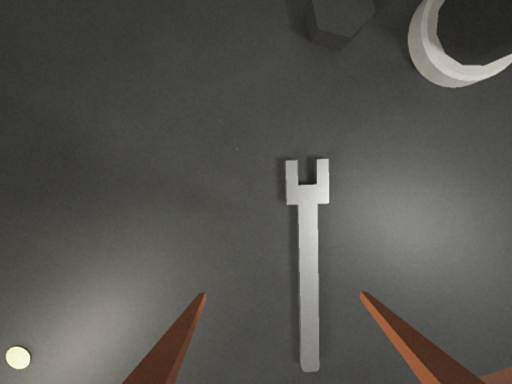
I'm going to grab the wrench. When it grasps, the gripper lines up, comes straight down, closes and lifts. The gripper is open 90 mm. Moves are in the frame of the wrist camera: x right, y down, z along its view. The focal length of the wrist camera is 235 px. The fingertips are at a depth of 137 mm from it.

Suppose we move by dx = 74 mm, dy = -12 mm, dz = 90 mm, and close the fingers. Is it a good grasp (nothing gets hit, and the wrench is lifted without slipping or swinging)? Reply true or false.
false
